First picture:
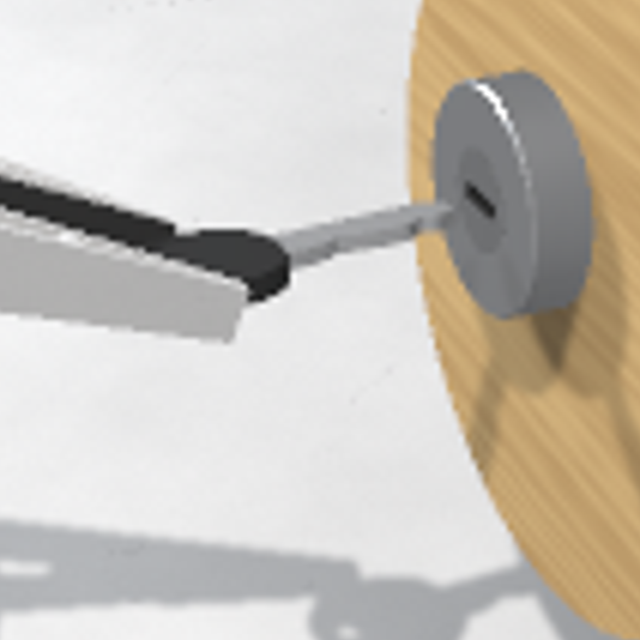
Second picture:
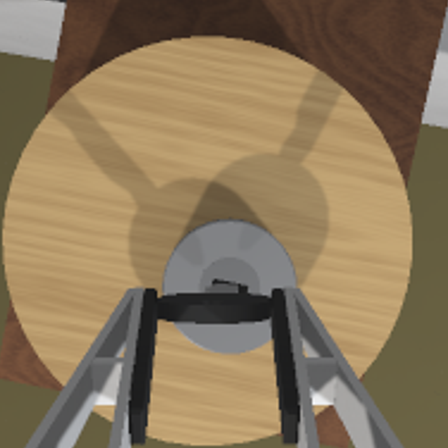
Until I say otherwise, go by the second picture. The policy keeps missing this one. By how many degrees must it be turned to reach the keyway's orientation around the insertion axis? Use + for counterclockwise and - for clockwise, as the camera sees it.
-11.7°

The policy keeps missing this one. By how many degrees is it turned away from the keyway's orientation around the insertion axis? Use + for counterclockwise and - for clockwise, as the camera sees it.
11.7°

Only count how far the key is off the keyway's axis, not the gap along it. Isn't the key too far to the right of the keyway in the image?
No

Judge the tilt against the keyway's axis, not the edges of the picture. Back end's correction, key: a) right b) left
a

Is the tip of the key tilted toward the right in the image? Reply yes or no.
yes

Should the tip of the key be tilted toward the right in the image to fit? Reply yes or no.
no
